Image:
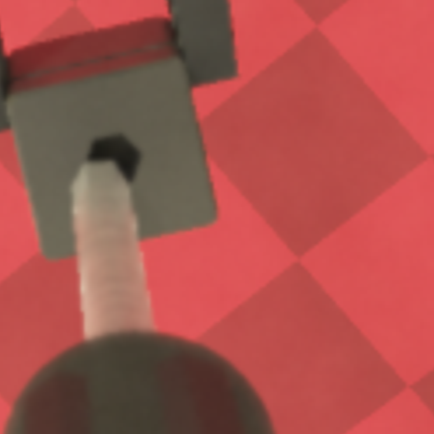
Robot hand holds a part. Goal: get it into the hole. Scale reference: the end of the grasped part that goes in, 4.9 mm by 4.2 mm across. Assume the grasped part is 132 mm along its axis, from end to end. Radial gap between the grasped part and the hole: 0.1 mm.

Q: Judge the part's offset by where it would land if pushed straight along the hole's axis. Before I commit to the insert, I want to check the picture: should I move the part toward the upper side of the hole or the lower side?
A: Move it toward the upper side in the picture.
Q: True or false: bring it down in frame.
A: False
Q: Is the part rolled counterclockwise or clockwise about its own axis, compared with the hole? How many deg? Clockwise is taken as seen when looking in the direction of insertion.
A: Clockwise, 11°
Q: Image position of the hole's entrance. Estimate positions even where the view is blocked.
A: (113, 160)
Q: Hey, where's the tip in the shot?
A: (99, 185)
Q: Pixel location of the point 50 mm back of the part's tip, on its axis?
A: (120, 338)
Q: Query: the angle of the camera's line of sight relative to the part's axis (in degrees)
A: 12°
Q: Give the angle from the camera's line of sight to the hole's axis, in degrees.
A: 12°
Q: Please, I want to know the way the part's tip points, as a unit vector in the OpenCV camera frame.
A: [0.03, -0.16, 0.99]
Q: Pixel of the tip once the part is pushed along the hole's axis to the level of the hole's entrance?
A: (99, 184)
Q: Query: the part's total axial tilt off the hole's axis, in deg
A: 0°
